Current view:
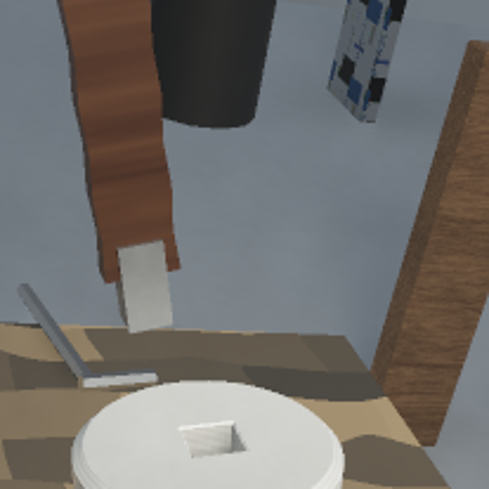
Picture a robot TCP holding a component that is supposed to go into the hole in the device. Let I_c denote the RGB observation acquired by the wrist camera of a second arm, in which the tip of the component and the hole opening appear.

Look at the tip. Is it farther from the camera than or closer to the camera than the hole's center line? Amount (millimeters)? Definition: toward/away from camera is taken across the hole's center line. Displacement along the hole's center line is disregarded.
farther, 12.7 mm

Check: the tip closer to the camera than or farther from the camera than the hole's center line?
farther

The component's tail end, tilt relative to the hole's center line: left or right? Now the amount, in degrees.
left, 6.5°

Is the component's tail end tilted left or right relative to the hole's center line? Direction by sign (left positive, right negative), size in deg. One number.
6.5

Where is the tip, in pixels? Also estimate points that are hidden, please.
(146, 321)

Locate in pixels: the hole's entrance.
(213, 438)

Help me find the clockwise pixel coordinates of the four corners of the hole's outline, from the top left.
(180, 427), (232, 421), (247, 450), (193, 456)

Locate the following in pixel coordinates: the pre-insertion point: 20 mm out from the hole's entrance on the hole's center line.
(219, 201)

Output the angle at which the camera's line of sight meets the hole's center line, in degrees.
58.2°

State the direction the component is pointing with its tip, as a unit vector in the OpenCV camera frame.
[0.09, 0.82, 0.56]

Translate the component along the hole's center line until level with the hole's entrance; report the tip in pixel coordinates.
(147, 364)
